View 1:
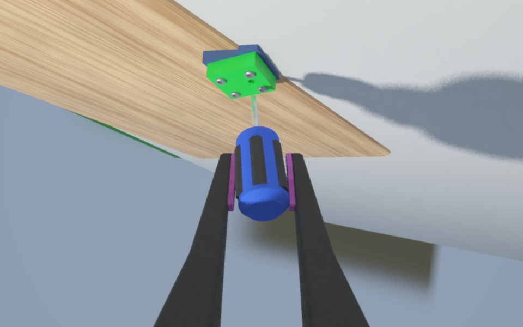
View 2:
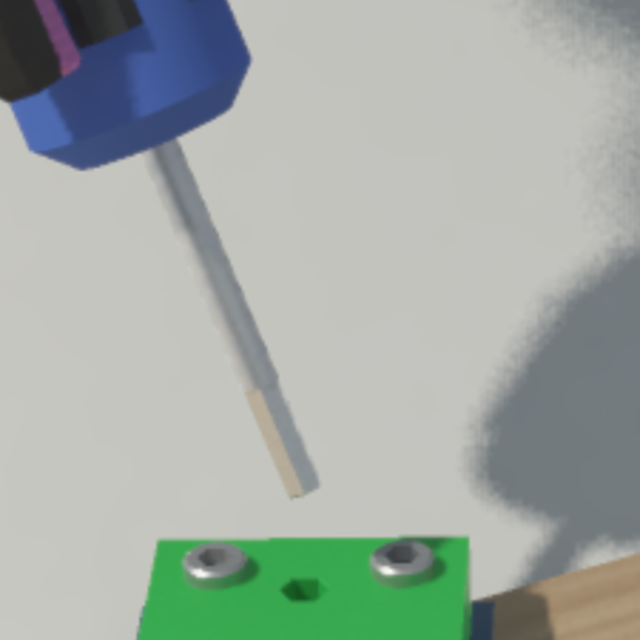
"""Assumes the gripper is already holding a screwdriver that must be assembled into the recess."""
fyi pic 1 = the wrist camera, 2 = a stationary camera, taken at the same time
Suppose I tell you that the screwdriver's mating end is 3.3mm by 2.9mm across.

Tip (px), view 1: (252, 97)
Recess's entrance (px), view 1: (251, 81)
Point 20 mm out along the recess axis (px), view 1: (250, 115)
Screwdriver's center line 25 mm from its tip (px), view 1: (256, 127)
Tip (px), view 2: (306, 491)
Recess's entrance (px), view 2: (304, 588)
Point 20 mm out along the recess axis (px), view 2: (295, 385)
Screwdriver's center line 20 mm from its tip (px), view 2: (214, 276)
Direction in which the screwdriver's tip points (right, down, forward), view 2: [0.36, 0.92, 0.15]
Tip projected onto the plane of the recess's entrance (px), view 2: (310, 583)
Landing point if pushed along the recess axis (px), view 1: (253, 81)
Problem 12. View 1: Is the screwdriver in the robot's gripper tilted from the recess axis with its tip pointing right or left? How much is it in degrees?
5° left
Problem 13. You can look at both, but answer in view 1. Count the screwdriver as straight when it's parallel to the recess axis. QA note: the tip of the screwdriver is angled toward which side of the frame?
Left
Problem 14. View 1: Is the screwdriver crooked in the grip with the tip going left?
Yes
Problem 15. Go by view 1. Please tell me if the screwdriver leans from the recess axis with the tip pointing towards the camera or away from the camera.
Away
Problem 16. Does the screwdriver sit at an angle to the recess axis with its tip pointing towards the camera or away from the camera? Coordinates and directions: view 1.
Away
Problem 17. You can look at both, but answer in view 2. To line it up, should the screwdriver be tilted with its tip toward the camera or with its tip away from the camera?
Tilt it 20° with its tip away from the camera.
